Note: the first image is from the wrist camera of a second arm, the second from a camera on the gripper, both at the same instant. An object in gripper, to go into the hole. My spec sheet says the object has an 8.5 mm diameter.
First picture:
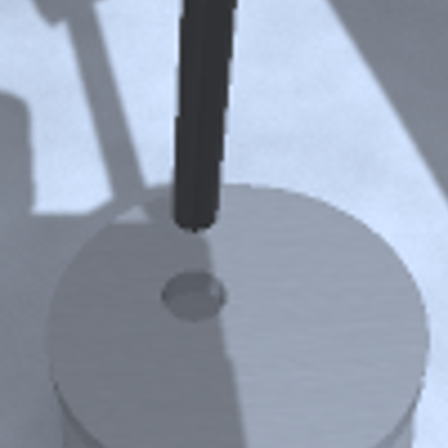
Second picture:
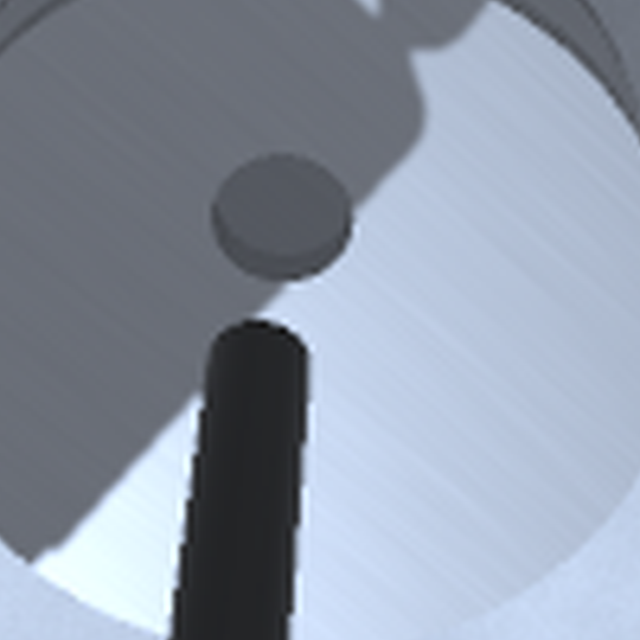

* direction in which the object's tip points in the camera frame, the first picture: [0.02, 0.59, 0.80]
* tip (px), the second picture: (259,364)
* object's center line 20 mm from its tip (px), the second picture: (244,498)
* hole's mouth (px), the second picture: (282,219)
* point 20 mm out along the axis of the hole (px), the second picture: (276,303)
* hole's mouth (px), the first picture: (194,295)

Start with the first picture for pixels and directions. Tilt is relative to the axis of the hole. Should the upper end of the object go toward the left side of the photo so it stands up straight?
Yes

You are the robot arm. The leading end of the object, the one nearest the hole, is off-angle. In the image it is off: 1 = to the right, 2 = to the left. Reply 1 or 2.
2
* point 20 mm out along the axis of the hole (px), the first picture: (191,230)
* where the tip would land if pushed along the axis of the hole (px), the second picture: (269,240)
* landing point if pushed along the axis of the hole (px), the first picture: (197,305)

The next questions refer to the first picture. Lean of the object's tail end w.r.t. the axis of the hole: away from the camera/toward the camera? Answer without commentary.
toward

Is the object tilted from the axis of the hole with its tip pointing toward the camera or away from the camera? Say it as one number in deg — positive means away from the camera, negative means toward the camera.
5
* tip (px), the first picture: (194,213)
